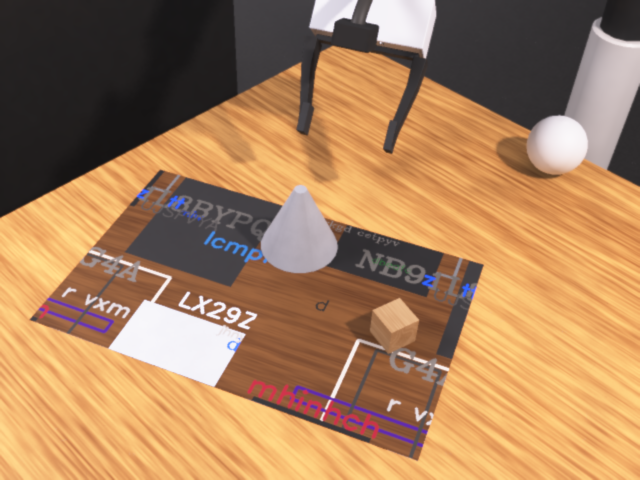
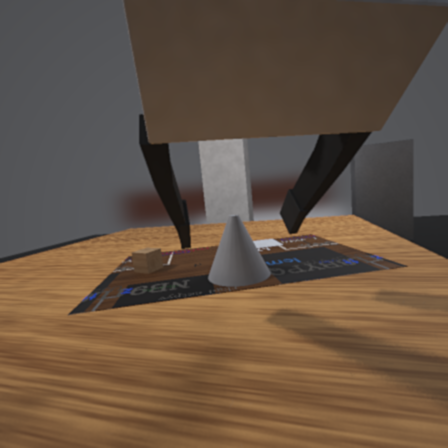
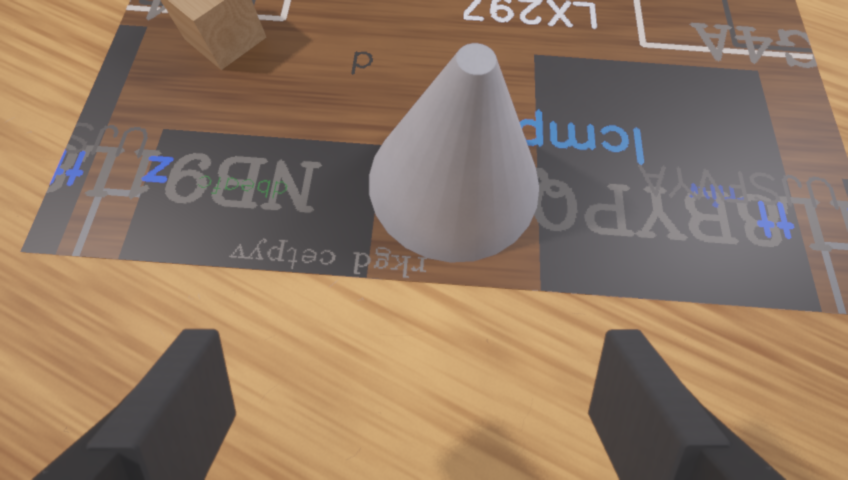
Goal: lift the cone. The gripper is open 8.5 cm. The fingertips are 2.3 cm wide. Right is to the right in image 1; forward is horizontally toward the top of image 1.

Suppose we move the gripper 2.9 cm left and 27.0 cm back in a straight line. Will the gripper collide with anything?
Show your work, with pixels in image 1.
Path of the gripper's tip: [344, 142] to [316, 348]
Height above the table: 7.3 cm to 7.3 cm
After 9.0 cm, a finger hits the cone at [294, 188].
Answer: Yes.
